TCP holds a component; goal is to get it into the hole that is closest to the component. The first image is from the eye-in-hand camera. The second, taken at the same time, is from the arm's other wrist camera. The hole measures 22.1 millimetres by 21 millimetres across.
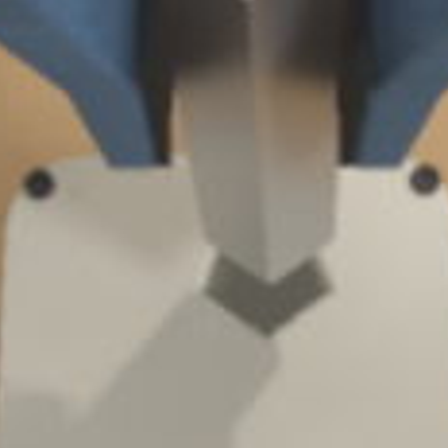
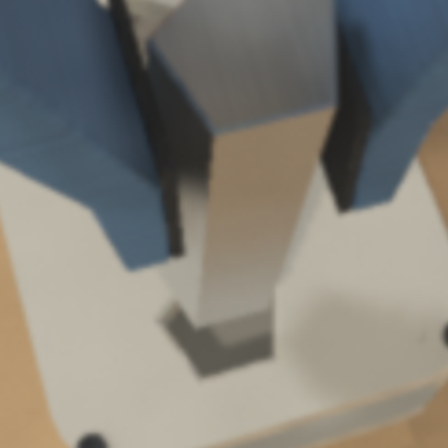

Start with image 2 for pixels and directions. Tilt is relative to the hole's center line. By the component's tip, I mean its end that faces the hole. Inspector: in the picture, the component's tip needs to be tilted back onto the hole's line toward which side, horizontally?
Right
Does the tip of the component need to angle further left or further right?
Further right
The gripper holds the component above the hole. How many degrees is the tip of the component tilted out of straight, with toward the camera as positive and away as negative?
-3°
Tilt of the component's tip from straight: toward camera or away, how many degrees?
Away, 3°
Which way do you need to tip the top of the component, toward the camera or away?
away
